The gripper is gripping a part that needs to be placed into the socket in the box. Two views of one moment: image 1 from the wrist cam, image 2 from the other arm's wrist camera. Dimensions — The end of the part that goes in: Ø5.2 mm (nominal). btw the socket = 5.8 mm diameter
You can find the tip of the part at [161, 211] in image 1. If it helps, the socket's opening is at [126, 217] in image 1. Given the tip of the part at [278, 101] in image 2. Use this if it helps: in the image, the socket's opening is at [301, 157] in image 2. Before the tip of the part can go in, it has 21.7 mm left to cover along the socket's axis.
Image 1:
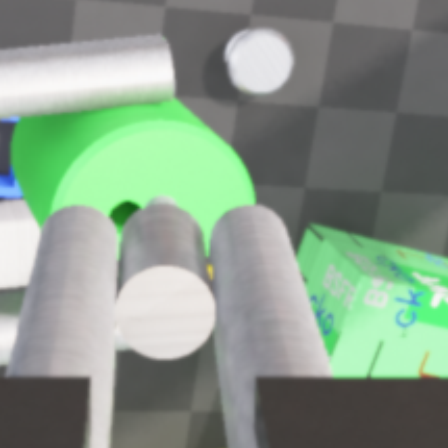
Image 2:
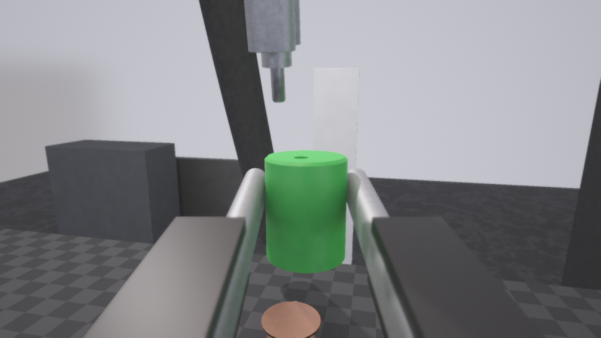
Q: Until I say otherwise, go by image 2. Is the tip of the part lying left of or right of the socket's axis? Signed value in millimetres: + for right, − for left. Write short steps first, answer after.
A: Tip at [278, 101], socket at [301, 157]
Gap along the axis ≈ 21.7 mm
Pushed straight in, it lands at [279, 157]
Its miss has a component of 21.4 px left
Scale that way ≈ 2.54 px/mm
Offset = 21.4 / 2.54 = 8.4 mm
=> -8.4

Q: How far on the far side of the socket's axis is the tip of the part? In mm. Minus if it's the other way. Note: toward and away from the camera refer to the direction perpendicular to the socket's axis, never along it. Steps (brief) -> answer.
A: Image 2: tip at [278, 101], socket at [301, 157]
Image 1: tip at [161, 211], socket at [126, 217]
Let g be the gap along the axis, d the offset away from image 2's camera, and s the offset to the right in image 2
s ≈ -8.4 mm
In image 2 it looks 21.5 mm out along the axis: 0.99 g + 0.16 d + 0.01 s = 21.5
In image 1 it looks 4.4 mm across the axis (right is positive): 0.9 d - 0.44 s = 4.4
Solving: g = 21.7 mm, d = 0.8 mm
=> +0.8

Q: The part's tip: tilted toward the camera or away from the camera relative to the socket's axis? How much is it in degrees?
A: 14 degrees away
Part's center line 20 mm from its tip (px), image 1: [163, 264]
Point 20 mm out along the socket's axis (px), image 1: [158, 264]
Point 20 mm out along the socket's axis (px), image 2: [301, 105]
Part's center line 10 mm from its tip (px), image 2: [277, 74]
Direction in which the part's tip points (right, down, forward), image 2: [0.03, 0.90, 0.43]
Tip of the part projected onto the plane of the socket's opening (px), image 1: [125, 166]
